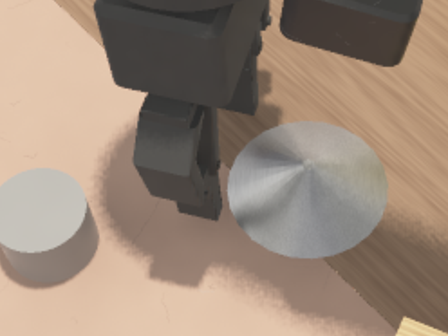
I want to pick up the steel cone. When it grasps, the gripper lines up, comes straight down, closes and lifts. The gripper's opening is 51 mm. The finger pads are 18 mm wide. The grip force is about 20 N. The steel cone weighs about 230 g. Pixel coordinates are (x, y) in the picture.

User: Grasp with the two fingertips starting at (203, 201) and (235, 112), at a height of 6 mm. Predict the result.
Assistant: The fingers miss it, and close on air.
